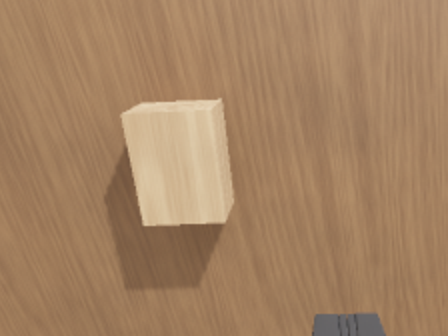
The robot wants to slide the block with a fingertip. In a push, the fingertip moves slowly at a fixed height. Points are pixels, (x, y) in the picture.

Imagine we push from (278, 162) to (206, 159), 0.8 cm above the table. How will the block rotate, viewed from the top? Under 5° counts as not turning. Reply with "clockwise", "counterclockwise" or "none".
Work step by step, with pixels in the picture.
In the picture, it goes mostly left.
The center of mass is at (183, 162).
The push's line passes through the center of mass.
Pushing left, through the center of mass, slides it with almost no turn.
Answer: none
